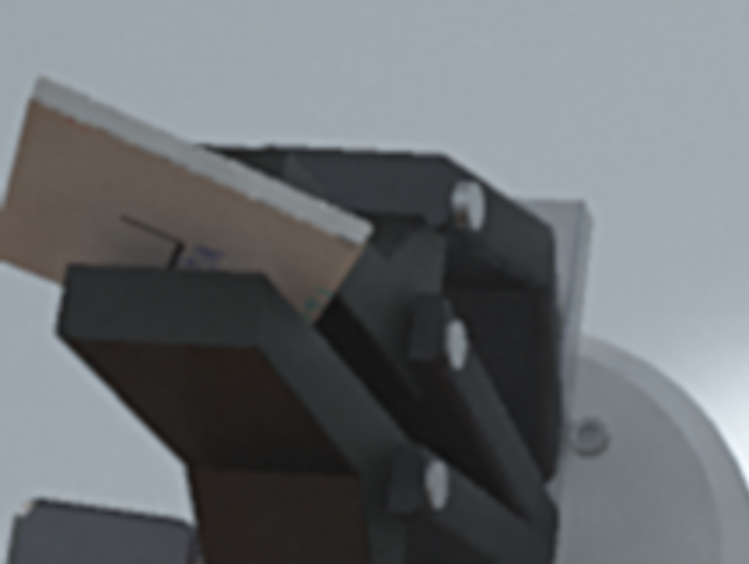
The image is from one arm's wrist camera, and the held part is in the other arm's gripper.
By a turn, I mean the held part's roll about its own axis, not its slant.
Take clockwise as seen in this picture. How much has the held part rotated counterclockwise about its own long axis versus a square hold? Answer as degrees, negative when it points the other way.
-10
